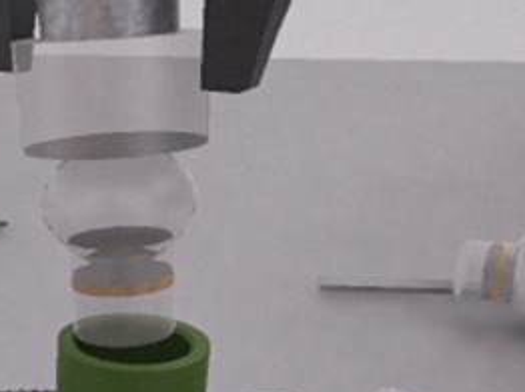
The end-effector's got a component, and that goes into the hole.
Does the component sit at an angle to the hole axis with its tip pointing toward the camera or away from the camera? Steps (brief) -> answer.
If it were straight, the component would be seen about 69° from end-on
It's seen about 72° from end-on
Its tail end leans 72 - 69 = 3° away from the camera, so its tip points toward the camera
=> toward
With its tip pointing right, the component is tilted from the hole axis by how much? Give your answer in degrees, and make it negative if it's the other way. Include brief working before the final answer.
Tip at (125, 331)
30 mm back along its center line: (115, 145)
If it were straight, that would be at (134, 147)
The difference has a component of 18.9 px left
At about 6.51 px/mm, that's 18.9 / 6.51 = 2.9 mm
Its tail end leans asin(2.9 / 30) = 6° that way, so its tip points right
=> 6
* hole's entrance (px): (133, 340)
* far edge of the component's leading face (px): (126, 317)
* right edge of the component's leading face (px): (173, 329)
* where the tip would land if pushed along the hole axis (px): (124, 337)
